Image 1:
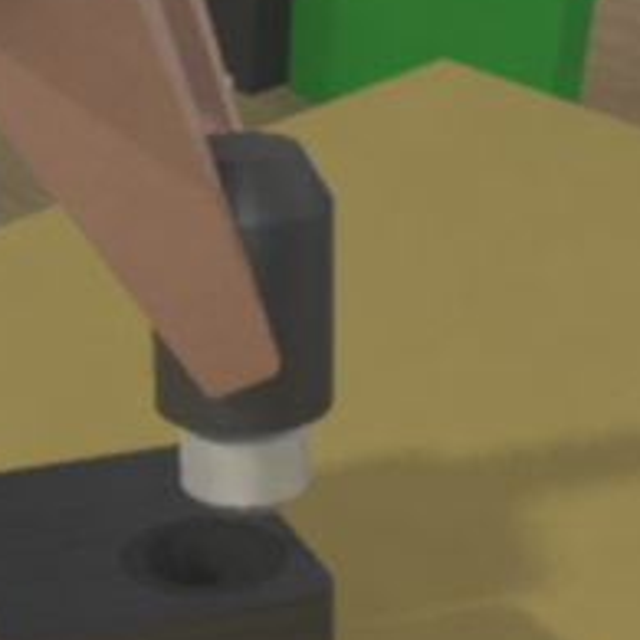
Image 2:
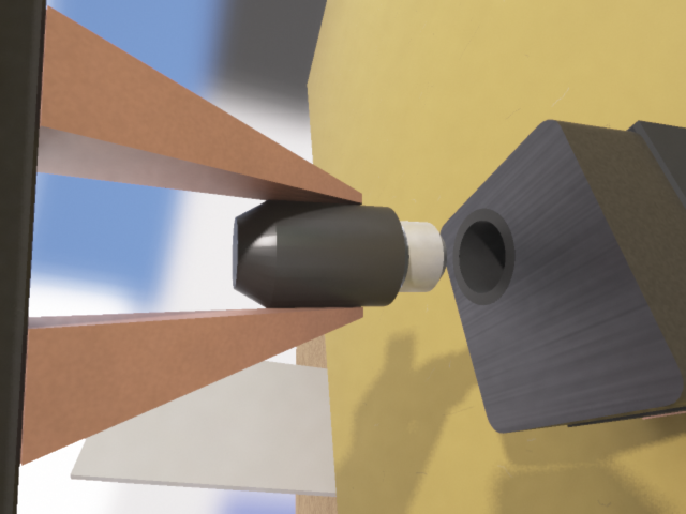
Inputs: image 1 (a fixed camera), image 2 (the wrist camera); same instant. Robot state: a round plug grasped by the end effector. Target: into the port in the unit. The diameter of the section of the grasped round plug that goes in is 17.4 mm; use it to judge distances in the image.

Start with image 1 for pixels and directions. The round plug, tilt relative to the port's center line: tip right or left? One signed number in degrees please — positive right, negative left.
0
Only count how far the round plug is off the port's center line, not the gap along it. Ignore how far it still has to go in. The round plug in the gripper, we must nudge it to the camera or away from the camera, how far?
Away from the camera, 0.7 mm.
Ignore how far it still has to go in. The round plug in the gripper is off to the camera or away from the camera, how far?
To the camera, 0.7 mm.
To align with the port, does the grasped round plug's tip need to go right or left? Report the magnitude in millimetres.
left, 6.0 mm
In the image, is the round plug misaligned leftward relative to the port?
No
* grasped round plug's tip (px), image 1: (246, 496)
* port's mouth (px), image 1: (203, 555)
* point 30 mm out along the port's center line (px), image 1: (197, 353)
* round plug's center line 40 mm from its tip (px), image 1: (239, 212)
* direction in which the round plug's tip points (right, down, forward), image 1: [0.05, 0.92, 0.39]
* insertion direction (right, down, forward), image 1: [0.05, 0.92, 0.39]
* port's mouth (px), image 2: (480, 256)
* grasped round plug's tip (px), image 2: (433, 257)
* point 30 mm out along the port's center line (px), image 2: (366, 254)
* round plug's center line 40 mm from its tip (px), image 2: (274, 254)
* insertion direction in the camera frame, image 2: [0.95, 0.02, 0.31]
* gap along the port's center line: 9.3 mm
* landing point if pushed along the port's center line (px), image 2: (465, 258)
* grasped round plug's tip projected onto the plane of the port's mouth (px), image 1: (247, 556)
